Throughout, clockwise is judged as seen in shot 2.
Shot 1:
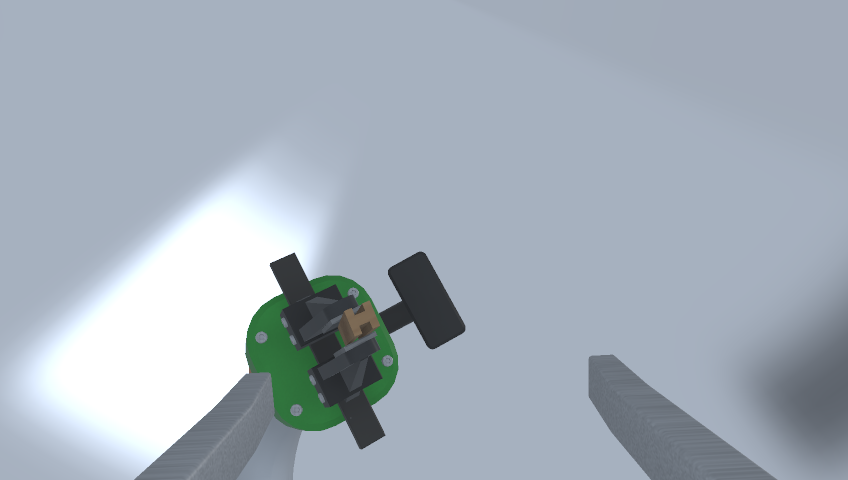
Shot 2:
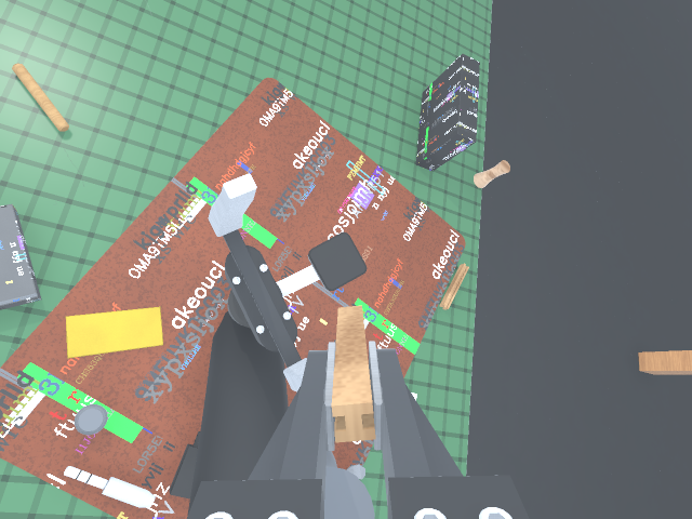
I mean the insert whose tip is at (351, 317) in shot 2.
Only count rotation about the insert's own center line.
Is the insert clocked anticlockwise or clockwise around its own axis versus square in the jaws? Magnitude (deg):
anticlockwise, 4°
